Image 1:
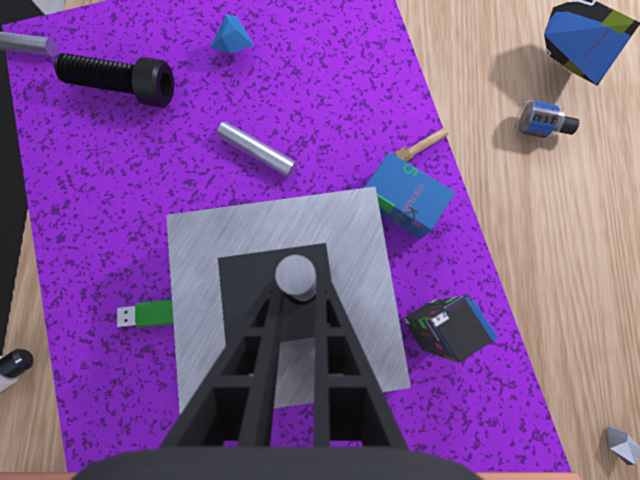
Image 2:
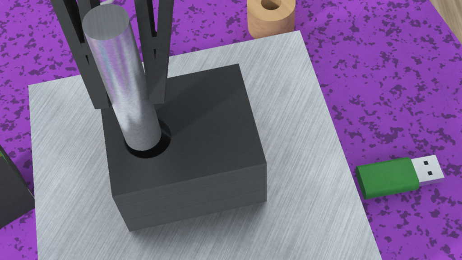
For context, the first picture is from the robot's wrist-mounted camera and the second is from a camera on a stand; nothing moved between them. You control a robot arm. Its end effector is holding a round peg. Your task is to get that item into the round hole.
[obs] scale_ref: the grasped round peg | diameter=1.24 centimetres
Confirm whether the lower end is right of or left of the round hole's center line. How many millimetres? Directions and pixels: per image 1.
1.3 mm right
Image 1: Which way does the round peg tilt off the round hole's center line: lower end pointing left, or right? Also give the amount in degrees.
0°
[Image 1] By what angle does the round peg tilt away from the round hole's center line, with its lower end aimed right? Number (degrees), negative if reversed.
0
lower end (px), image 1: [303, 287]
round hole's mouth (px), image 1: [300, 287]
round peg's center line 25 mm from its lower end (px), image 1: [300, 283]
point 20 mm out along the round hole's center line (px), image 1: [298, 284]
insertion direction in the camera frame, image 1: [0.00, 0.19, 0.98]
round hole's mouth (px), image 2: [147, 137]
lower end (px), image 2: [143, 134]
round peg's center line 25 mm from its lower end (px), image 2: [129, 92]
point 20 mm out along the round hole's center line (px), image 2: [137, 104]
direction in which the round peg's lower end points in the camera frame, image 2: [0.05, 0.52, 0.85]
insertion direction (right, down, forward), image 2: [0.05, 0.52, 0.85]
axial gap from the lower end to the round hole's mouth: 1.9 mm
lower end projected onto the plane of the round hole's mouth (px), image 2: [144, 137]
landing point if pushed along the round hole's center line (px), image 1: [303, 287]
